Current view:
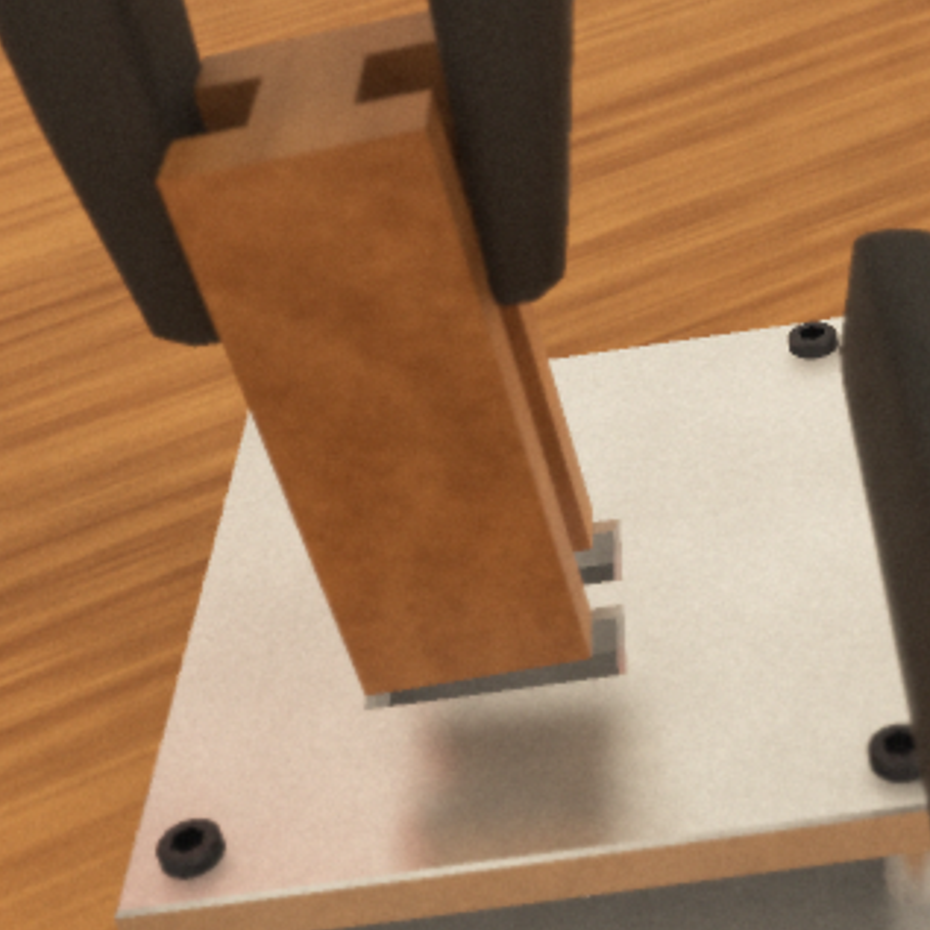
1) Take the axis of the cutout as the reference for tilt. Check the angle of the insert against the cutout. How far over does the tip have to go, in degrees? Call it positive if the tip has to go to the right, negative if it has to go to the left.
-4°
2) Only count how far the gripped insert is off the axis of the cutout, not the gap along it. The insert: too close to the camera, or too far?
Too close
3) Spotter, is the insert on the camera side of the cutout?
Yes
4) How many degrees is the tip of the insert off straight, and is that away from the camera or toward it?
4°, away from the camera
